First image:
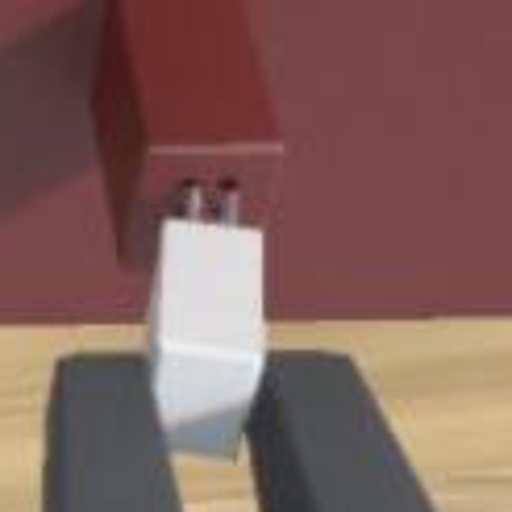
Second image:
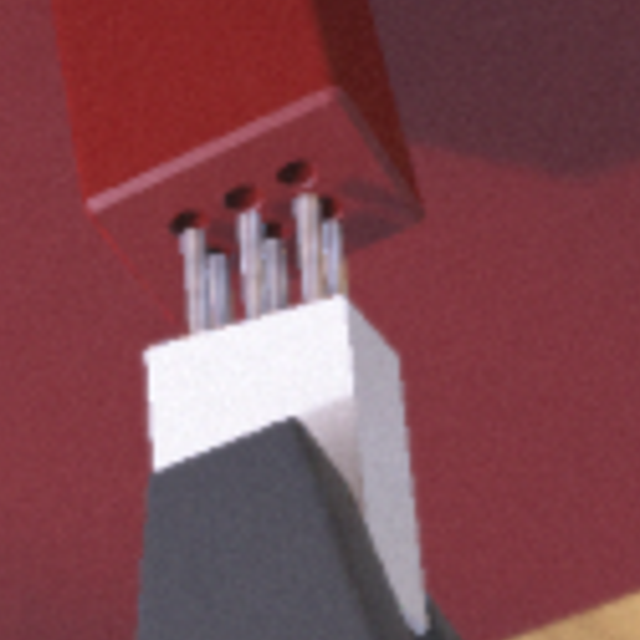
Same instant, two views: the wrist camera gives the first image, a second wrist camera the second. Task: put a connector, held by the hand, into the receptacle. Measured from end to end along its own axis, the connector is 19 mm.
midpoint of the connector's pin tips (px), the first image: (204, 225)
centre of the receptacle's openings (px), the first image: (201, 214)
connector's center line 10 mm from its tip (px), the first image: (201, 316)
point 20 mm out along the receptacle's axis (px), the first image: (253, 446)
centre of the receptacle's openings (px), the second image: (255, 218)
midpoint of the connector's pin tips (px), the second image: (261, 231)
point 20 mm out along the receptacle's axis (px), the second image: (331, 574)
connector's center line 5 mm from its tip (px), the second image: (270, 332)
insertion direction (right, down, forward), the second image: [0.00, -0.77, 0.64]
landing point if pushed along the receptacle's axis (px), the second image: (257, 215)
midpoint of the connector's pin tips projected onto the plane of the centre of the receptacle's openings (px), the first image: (202, 215)

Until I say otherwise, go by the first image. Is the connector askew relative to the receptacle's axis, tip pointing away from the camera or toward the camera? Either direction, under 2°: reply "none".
away

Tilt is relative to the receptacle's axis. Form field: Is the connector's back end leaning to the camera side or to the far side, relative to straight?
The back end leans 12.8° to the camera side.

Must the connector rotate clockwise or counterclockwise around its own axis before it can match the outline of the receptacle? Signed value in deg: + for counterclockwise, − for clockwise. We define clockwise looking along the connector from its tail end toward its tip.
0.9

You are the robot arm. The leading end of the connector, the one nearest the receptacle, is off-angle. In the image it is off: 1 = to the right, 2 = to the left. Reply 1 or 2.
1

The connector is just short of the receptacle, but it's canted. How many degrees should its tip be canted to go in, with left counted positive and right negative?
+8.1°

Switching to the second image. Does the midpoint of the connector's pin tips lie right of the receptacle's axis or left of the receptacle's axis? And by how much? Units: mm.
right, 0.1 mm

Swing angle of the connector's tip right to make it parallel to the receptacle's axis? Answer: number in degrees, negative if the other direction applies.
-5.7
